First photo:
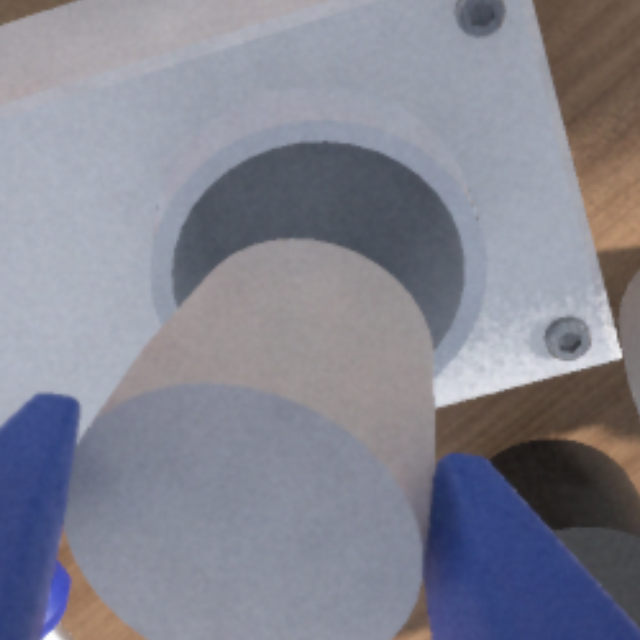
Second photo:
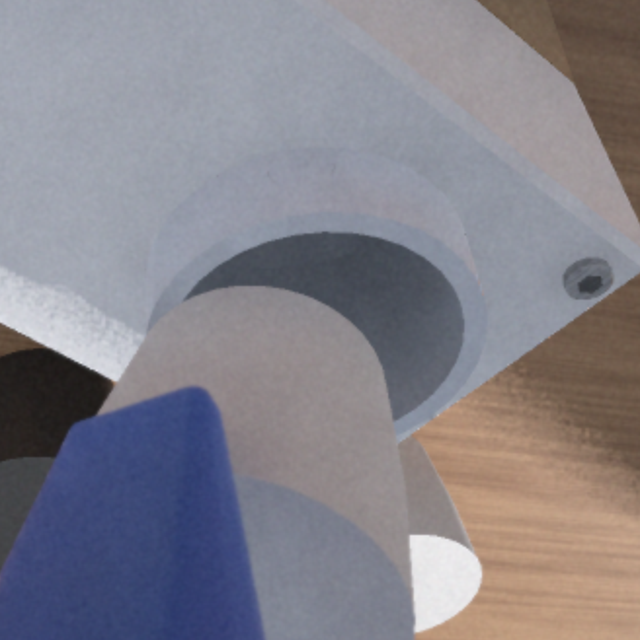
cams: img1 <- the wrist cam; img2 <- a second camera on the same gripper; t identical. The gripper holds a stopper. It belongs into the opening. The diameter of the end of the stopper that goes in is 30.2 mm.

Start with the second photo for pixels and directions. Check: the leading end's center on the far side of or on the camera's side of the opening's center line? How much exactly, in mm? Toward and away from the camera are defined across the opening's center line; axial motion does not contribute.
2 mm to the far side
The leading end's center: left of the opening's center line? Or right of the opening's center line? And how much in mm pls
6 mm left
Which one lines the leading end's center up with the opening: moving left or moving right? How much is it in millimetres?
6 mm right
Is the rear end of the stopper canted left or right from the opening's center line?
Left
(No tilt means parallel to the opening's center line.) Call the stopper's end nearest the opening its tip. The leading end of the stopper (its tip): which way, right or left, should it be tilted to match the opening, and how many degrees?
Left, 9°
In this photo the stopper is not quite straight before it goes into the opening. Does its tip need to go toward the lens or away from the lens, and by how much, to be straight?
Toward the lens, 11°
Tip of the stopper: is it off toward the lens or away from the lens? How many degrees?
Away from the lens, 11°
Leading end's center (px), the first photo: (308, 349)
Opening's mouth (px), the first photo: (317, 277)
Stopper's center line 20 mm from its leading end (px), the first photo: (264, 465)
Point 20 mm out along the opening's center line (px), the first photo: (327, 375)
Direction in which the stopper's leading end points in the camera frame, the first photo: [0.26, -0.46, 0.85]
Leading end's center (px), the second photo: (257, 393)
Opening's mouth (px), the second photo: (314, 348)
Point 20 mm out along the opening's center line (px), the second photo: (335, 501)
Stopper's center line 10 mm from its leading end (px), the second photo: (245, 455)
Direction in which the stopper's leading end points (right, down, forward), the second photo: [0.18, -0.62, 0.77]
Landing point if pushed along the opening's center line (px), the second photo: (255, 367)
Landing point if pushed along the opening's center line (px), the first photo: (306, 331)
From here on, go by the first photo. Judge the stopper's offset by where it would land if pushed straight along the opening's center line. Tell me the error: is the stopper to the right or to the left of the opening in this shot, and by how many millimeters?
To the left, 2 millimeters
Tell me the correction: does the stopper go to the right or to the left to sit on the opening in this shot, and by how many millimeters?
To the right, 2 millimeters
